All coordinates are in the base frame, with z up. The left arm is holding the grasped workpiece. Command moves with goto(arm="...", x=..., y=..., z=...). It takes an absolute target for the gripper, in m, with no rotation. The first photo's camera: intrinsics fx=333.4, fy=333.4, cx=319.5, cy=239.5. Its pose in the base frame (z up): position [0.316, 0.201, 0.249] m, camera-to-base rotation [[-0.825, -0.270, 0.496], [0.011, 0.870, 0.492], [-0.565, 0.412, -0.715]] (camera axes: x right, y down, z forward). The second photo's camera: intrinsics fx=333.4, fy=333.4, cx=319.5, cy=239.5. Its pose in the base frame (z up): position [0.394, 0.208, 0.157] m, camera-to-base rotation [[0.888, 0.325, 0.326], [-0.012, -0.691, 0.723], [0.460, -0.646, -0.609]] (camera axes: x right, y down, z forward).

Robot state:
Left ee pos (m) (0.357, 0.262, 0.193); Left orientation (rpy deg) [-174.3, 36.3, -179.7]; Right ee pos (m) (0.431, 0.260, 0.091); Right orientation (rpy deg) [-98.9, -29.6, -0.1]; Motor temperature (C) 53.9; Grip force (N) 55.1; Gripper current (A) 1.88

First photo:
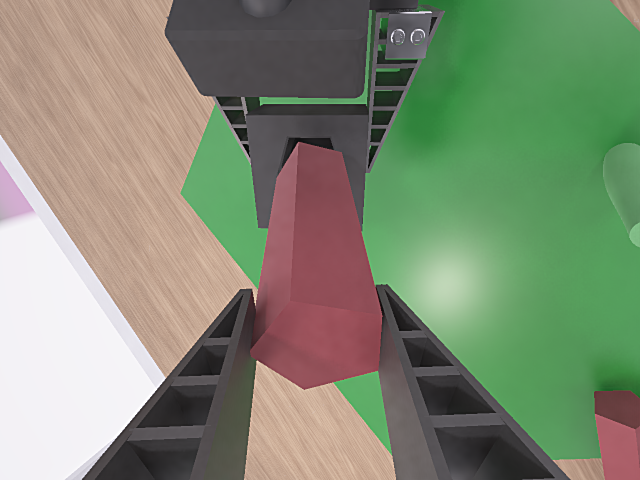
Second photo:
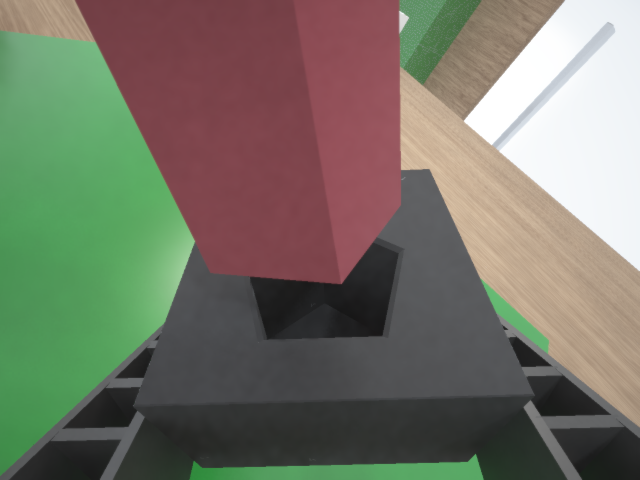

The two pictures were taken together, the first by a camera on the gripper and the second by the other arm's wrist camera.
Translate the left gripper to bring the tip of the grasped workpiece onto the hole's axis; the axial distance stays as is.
goto(arm="left", x=0.360, y=0.262, z=0.195)
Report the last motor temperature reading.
53.9 C
